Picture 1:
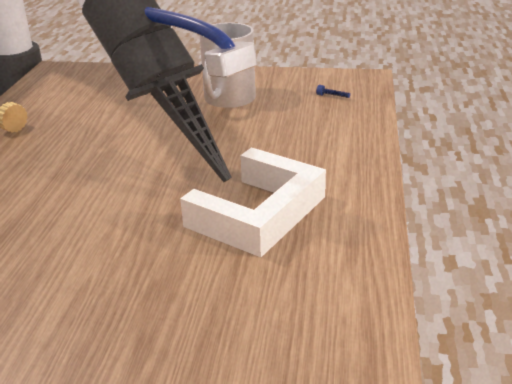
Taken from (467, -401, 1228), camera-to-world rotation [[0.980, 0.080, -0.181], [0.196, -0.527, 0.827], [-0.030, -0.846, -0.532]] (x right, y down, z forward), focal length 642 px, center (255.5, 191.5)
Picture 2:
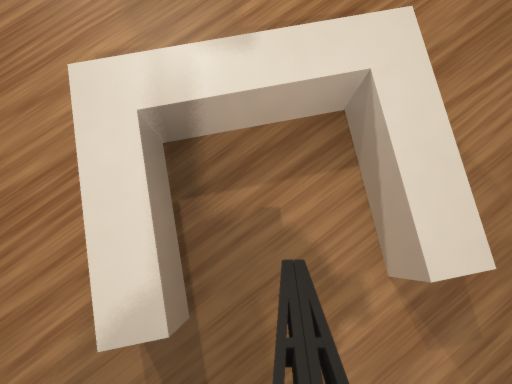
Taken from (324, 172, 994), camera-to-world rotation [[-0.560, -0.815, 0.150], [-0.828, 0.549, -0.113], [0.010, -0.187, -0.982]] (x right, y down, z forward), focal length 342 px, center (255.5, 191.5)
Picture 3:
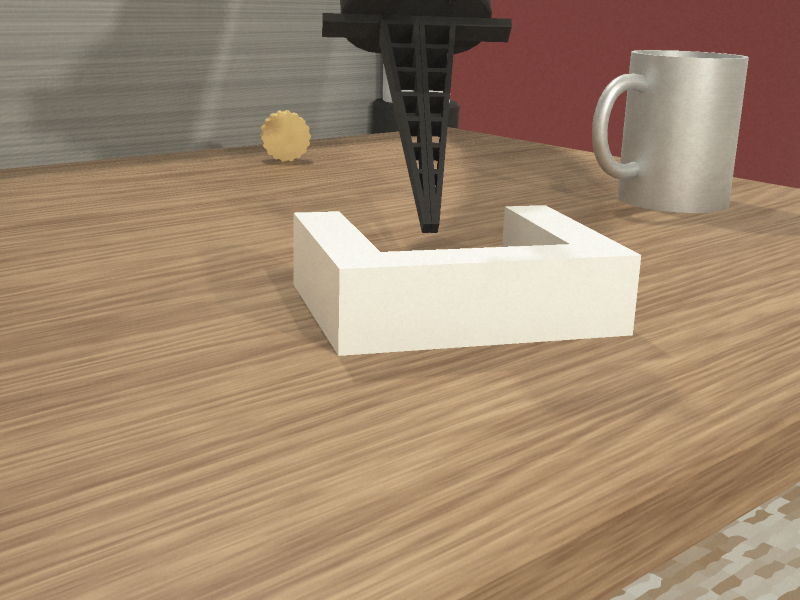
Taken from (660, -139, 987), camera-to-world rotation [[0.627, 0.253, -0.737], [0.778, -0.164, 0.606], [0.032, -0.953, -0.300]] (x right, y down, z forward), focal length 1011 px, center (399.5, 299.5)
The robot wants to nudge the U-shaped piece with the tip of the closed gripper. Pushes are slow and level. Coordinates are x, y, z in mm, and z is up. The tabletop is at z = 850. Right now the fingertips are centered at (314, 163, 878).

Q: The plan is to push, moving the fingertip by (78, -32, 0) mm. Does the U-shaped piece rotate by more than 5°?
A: No.

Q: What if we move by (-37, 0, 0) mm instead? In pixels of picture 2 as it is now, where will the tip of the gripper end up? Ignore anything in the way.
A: (360, 368)

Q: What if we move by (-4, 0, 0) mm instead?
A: (299, 278)
